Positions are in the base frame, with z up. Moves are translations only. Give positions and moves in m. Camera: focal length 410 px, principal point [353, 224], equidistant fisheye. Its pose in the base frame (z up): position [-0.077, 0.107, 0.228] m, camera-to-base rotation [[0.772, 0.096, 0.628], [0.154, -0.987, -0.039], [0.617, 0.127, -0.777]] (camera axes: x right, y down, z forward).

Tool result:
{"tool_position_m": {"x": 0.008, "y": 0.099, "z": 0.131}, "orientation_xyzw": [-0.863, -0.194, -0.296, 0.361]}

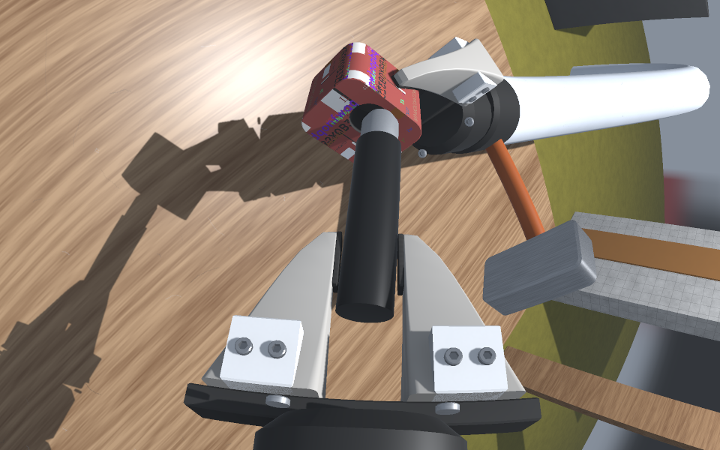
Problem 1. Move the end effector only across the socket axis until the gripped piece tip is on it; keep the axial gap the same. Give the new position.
{"x": 0.006, "y": 0.097, "z": 0.127}
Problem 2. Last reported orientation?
[-0.863, -0.194, -0.296, 0.361]
